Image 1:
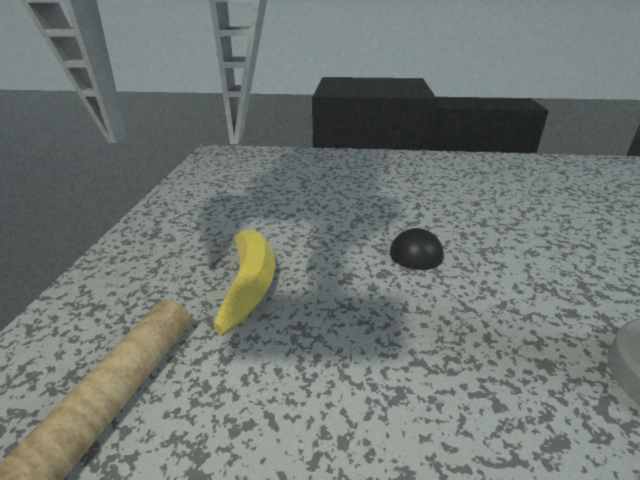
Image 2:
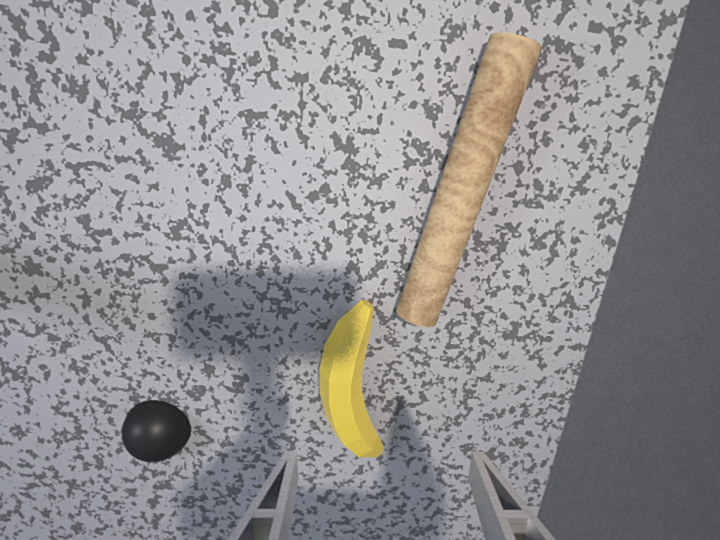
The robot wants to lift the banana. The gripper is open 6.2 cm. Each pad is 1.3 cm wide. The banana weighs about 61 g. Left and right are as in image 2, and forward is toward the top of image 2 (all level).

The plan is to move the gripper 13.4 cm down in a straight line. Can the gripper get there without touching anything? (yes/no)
no
